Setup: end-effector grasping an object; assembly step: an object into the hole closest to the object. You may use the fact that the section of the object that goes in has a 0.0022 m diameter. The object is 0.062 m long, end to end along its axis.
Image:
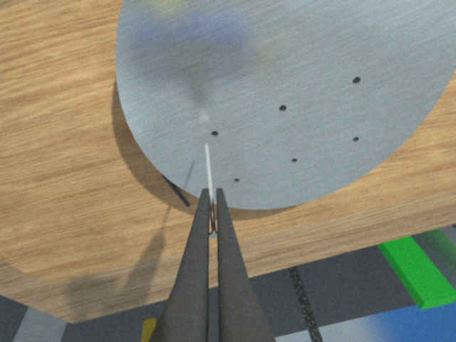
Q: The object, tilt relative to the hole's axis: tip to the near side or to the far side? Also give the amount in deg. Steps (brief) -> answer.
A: Tip at [206, 143]
50 mm back along its center line: [212, 212]
If it were straight, that would be at [211, 202]
The difference has a component of 11.4 px to the far side
At about 1.35 px/mm, that's 11.4 / 1.35 = 8.4 mm
Its tail end leans asin(8.4 / 50) = 10° that way, so its tip points to the near side
Final answer: near side, 10°
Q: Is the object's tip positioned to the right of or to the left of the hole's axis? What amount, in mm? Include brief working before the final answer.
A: Tip at [206, 143], hole at [214, 134]
Gap along the axis ≈ 12.9 mm
Pushed straight in, it lands at [205, 132]
Its miss has a component of 9.1 px left
Scale that way ≈ 1.48 px/mm
Offset = 9.1 / 1.48 = 6.1 mm
Final answer: left, 6.1 mm
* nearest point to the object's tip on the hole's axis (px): [216, 144]
